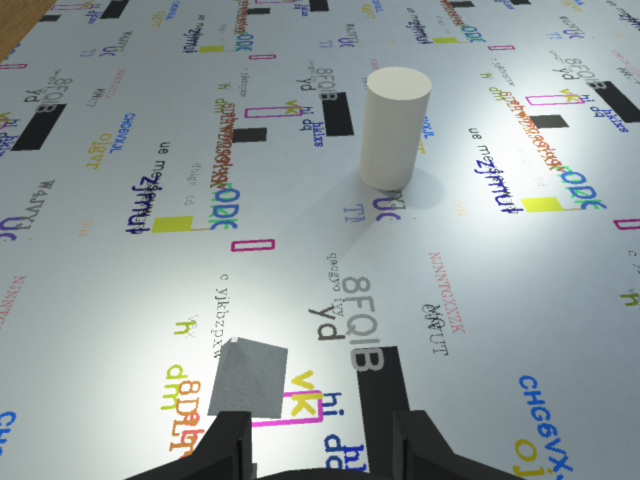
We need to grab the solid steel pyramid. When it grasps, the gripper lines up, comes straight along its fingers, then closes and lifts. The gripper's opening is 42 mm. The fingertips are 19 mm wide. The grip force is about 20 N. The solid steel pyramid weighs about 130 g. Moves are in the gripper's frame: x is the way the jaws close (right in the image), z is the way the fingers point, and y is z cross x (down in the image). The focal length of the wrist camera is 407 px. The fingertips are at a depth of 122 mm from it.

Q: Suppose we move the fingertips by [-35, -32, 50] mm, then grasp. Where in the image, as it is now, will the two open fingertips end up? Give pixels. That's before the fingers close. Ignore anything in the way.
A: [187, 297] and [288, 297]

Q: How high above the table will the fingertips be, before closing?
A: 41 mm

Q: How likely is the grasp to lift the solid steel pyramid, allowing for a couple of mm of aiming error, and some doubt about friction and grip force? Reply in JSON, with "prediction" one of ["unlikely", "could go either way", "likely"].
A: {"prediction": "unlikely"}
